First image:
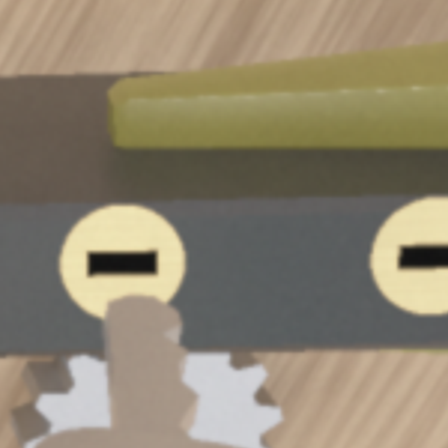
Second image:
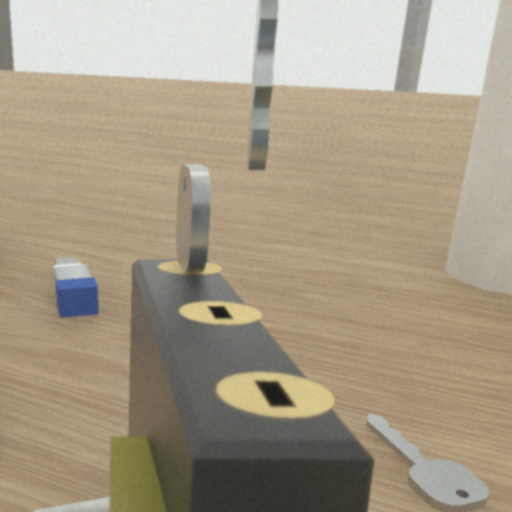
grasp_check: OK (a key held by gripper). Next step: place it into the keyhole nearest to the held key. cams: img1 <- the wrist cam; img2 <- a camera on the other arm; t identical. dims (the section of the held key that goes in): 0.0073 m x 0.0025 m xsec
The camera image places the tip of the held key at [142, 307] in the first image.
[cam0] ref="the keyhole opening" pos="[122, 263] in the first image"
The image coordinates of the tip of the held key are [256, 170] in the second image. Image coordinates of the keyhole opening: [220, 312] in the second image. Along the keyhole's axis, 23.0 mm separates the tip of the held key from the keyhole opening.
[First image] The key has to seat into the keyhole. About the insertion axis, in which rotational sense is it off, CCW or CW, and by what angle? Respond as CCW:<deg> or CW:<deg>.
CW:9
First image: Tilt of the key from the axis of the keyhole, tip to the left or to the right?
right
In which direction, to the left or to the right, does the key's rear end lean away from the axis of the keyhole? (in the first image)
left
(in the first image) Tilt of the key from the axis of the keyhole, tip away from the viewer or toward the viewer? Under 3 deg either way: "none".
none
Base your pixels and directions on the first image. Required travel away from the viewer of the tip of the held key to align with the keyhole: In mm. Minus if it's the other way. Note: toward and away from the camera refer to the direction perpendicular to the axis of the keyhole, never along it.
4.3
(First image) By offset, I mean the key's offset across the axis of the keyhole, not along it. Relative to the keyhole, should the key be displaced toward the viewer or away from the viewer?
Away from the viewer
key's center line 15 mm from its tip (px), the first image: [151, 372]
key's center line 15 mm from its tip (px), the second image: [263, 68]
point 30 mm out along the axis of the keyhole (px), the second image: [231, 123]
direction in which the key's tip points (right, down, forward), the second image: [-0.02, 0.97, 0.22]
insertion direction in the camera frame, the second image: [-0.01, 0.96, 0.26]
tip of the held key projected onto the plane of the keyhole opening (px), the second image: [246, 312]
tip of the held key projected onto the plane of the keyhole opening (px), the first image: [121, 225]
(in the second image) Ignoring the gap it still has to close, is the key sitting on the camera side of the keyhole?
No
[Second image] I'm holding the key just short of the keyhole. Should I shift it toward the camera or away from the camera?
I should shift it toward the camera.
